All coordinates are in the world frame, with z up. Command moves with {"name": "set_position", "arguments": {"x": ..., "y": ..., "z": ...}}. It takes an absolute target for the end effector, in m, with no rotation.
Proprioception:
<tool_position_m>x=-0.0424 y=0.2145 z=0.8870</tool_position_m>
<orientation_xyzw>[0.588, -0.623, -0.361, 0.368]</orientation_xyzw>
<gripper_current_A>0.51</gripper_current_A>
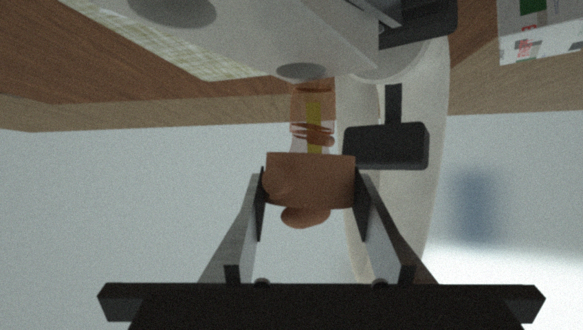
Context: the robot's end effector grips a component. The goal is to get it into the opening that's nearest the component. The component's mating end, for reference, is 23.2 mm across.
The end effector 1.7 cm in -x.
{"name": "set_position", "arguments": {"x": -0.0594, "y": 0.2145, "z": 0.8870}}
